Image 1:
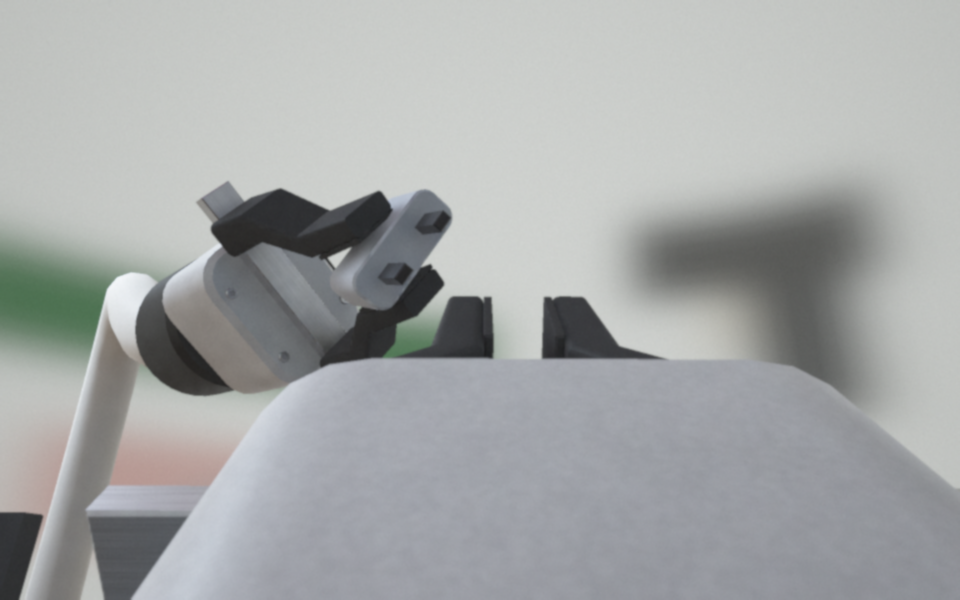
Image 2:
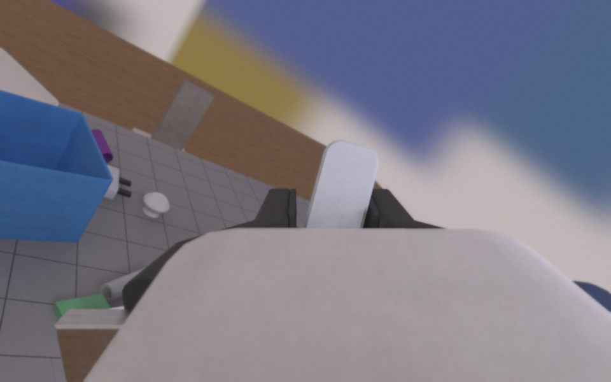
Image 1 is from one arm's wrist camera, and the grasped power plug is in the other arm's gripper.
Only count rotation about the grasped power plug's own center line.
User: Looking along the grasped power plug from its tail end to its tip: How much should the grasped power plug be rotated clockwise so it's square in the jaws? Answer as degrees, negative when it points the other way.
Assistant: -15
